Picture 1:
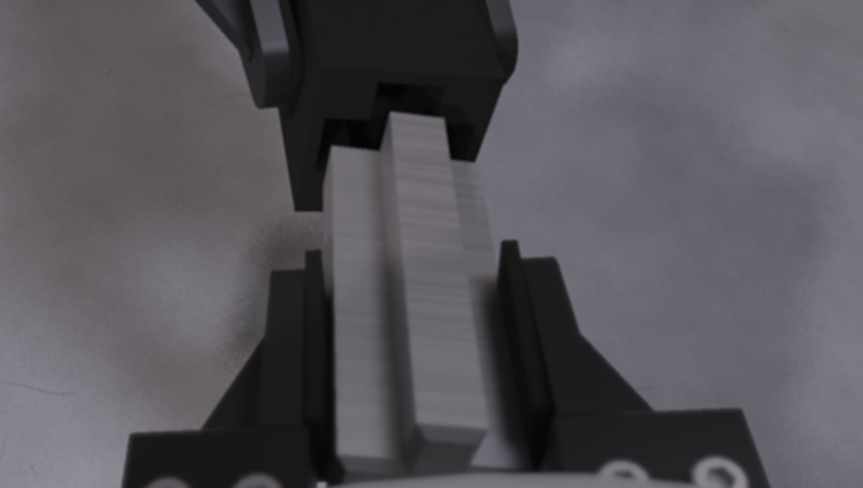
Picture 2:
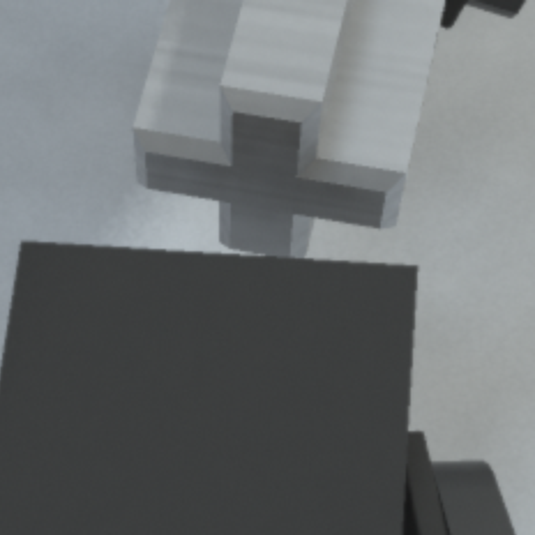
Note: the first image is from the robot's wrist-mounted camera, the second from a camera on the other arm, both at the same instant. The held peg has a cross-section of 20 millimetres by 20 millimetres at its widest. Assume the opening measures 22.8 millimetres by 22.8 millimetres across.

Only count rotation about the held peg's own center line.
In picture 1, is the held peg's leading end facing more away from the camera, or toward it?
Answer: away
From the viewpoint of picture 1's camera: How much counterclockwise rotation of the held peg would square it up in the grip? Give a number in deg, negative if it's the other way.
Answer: 12.6
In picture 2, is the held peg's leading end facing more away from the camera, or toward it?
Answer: toward
